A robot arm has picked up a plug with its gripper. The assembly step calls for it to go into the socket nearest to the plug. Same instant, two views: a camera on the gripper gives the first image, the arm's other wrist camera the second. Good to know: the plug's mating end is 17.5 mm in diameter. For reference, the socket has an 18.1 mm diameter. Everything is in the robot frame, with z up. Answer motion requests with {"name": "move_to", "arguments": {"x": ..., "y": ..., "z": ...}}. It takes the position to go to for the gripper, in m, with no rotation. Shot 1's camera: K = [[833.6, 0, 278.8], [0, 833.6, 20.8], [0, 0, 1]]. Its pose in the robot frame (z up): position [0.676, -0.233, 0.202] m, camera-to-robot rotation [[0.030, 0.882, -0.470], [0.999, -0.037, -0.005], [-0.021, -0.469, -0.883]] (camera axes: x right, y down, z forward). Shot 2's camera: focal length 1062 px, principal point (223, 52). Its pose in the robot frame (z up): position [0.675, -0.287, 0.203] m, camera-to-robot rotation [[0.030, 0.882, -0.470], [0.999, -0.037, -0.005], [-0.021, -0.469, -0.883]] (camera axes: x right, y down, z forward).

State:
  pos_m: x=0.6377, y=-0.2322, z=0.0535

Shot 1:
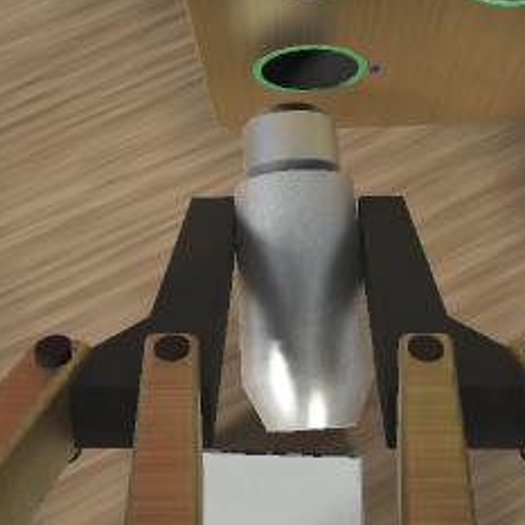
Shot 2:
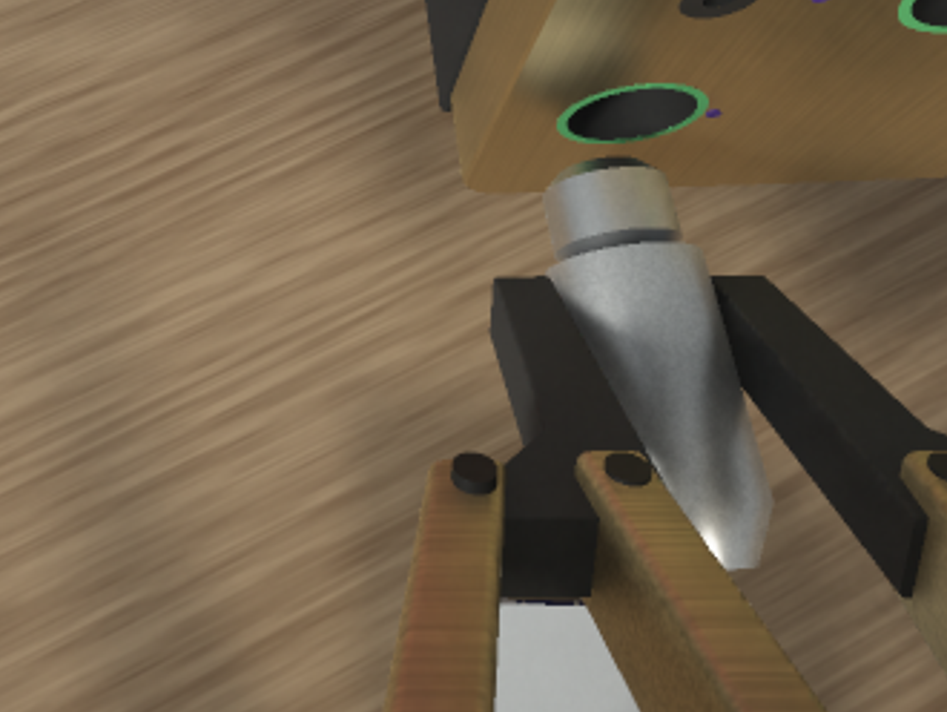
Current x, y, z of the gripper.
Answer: x=0.6377, y=-0.2322, z=0.0535
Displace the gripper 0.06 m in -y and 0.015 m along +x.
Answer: {"name": "move_to", "arguments": {"x": 0.6527, "y": -0.2922, "z": 0.0535}}
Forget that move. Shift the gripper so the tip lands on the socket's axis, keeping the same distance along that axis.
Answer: {"name": "move_to", "arguments": {"x": 0.6377, "y": -0.2279, "z": 0.0590}}
